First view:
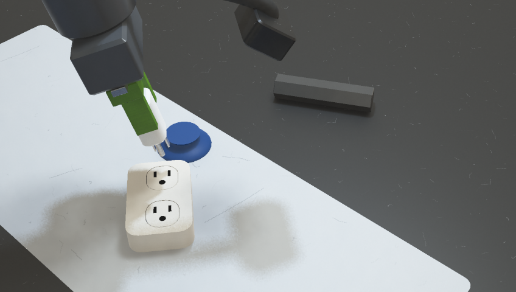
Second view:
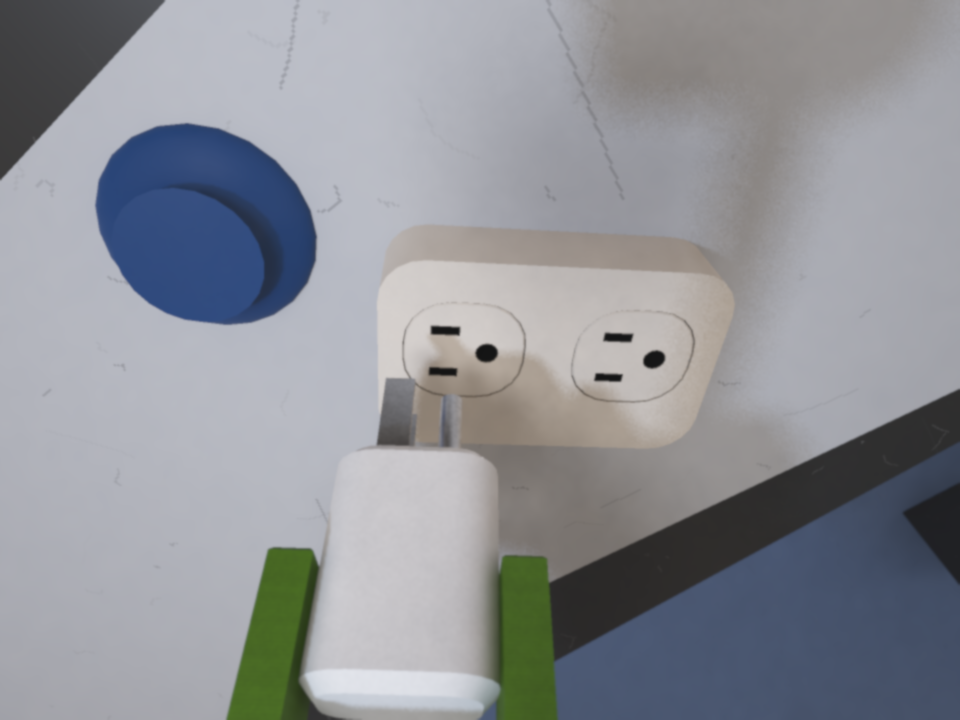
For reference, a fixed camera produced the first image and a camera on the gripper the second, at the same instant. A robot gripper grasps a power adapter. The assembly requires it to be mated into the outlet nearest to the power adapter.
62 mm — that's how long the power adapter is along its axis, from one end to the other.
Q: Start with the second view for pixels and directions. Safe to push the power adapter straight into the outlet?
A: Not yet. Swing the power adapter's tail end 3 degrees right and 14 degrees to the near side, pivoting on its tip. Twist it 2 degrees clockwise, as seen from its tail end. Shift the power adapter 9 mm right and 4 mm to the far side. Then push it straight in.

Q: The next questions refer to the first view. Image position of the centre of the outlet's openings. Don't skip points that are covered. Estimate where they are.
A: x=162, y=177

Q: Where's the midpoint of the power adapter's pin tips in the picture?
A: x=162, y=151

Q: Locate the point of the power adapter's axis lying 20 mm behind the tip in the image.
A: x=154, y=134

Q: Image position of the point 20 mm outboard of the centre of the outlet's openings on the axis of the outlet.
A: x=159, y=161

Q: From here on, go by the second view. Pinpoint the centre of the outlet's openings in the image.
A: x=464, y=352

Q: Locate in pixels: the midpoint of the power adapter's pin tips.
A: x=425, y=398

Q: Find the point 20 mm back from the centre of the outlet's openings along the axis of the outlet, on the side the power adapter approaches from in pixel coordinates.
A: x=466, y=400

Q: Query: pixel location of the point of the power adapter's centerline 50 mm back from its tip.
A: x=405, y=631

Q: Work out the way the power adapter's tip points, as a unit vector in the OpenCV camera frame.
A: [0.02, -0.75, 0.66]

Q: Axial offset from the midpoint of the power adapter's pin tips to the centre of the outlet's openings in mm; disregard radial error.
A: 24 mm

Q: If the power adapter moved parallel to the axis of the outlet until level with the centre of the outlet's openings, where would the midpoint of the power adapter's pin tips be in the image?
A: x=427, y=340

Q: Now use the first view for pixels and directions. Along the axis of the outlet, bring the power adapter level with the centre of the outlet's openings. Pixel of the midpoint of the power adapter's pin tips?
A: x=165, y=170

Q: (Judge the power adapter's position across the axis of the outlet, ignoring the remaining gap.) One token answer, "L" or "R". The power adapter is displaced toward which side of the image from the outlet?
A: R

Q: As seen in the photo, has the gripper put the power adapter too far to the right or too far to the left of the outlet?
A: It has put it too far to the right.
